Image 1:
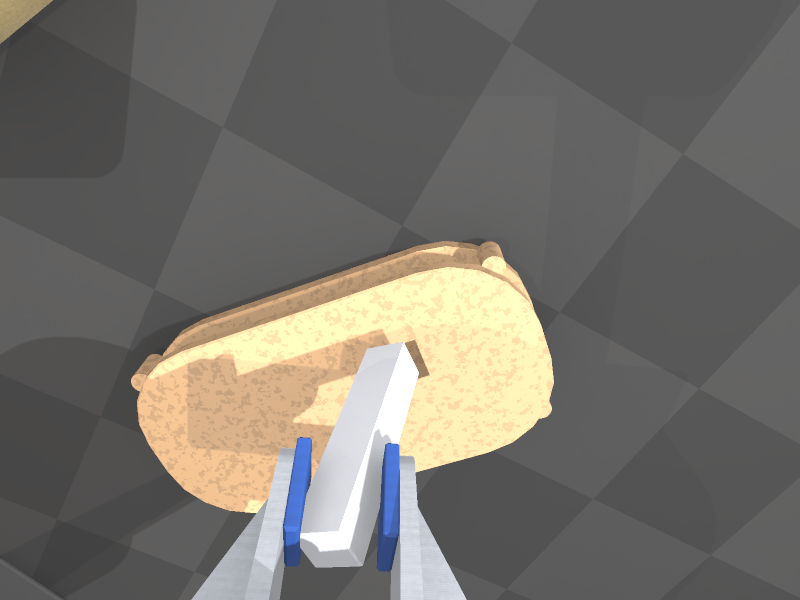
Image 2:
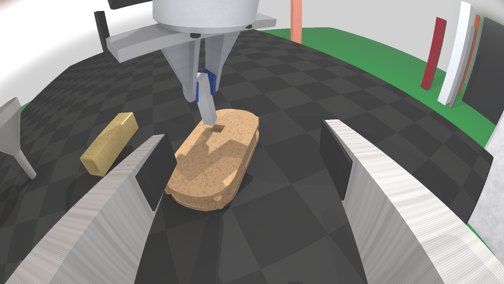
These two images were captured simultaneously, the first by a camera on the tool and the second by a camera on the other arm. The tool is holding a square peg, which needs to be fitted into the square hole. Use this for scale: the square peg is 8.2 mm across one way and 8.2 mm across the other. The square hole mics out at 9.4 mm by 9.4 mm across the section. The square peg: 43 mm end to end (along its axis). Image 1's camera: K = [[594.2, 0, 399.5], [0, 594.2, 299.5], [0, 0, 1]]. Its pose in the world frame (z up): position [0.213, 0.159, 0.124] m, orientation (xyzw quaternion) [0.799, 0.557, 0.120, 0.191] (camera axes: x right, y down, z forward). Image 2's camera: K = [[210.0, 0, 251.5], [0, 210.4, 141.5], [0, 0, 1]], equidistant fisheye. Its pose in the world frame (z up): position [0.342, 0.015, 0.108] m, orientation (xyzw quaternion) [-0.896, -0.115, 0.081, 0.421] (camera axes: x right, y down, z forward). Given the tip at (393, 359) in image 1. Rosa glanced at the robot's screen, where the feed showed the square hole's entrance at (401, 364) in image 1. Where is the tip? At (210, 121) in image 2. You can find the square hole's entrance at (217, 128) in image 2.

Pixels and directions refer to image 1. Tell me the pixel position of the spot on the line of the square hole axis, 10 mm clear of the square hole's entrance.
(400, 391)
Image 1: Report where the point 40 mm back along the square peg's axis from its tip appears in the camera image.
(332, 534)
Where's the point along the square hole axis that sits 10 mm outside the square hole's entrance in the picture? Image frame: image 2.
(215, 117)
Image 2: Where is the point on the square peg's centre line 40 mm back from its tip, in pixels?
(199, 79)
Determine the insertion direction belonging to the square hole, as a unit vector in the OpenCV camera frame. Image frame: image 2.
[0.05, 0.77, 0.63]
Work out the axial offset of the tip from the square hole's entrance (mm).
6 mm
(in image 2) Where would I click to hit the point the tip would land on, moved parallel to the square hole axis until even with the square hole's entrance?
(211, 127)
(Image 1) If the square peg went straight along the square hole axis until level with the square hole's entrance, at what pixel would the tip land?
(394, 345)
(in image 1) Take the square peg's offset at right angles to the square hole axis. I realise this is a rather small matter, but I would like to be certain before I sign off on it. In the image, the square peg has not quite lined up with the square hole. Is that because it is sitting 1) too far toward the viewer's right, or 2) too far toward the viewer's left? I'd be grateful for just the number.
2
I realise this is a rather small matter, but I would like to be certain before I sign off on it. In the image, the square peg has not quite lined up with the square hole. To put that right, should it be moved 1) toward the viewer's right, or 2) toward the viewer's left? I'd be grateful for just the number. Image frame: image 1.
1
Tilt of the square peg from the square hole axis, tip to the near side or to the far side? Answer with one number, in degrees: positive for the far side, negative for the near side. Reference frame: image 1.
-10
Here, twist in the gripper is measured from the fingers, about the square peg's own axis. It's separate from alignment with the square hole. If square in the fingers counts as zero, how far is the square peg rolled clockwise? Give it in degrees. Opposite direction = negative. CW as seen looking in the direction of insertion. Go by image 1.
-29
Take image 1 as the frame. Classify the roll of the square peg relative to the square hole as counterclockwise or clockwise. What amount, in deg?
Counterclockwise, 1 deg
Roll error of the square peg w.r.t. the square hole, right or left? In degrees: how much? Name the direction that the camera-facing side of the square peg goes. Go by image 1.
Left, 1 deg
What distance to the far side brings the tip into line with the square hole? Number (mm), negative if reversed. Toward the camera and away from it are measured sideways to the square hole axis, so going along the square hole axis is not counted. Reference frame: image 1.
5
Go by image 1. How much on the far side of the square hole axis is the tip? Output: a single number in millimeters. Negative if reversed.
-5
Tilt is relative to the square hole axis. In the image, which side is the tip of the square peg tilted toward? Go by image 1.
Right
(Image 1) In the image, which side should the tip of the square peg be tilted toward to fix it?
Left
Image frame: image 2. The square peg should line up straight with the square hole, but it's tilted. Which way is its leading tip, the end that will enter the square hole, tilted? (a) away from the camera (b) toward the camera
a
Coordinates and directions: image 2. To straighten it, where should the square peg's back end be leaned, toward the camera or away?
It should be leaned away from the camera.
